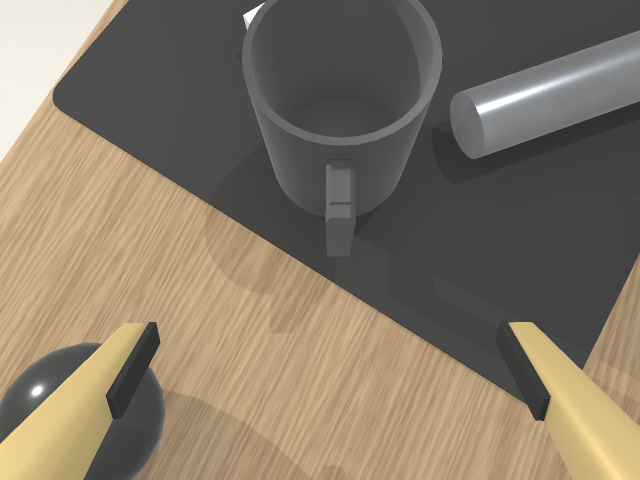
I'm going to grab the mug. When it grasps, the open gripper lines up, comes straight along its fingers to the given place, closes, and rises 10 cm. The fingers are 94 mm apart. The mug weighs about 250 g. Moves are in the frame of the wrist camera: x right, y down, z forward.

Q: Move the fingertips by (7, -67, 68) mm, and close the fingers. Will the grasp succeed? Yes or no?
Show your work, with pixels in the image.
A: Open fingertips: (231, 144) and (450, 142)
Their height above the table: 84 mm
Way in: clear.
The fingers overlap it by 18 mm from their tips.
Width at the pads: 43 mm
Once gripped, the pads press on it head-on.
Weight: about 250 g
Center of mass: (339, 132)
The pads can hold that.
Answer: Yes

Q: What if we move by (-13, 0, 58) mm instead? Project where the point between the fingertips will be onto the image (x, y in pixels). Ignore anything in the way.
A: (292, 302)

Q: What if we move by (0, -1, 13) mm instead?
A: (325, 321)

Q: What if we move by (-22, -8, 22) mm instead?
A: (257, 292)

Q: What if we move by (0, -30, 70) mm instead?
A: (324, 230)

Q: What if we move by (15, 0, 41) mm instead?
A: (366, 308)

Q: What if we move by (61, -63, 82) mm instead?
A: (456, 158)

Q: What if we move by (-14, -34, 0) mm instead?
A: (276, 208)

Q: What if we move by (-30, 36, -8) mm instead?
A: (212, 474)
